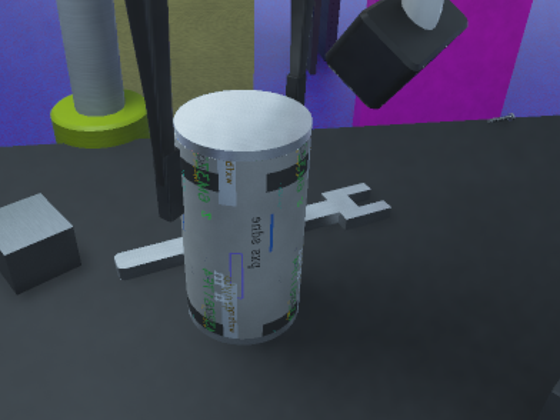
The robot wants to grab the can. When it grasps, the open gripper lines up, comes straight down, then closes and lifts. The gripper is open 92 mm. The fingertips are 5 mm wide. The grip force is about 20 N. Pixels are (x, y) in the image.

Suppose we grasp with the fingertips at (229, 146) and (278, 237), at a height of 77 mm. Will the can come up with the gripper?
Yes.
